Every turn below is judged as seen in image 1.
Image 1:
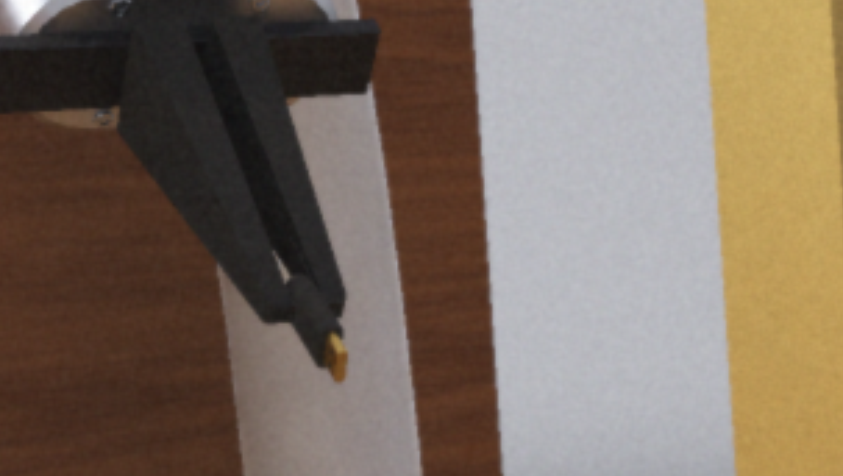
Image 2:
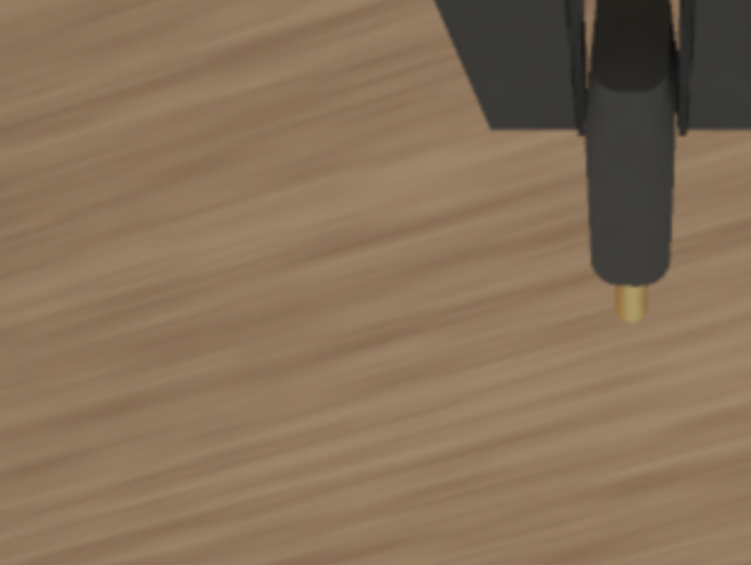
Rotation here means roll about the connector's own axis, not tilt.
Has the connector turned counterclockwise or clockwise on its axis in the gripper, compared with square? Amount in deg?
Counterclockwise, 3°

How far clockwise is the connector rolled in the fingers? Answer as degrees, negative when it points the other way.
-3
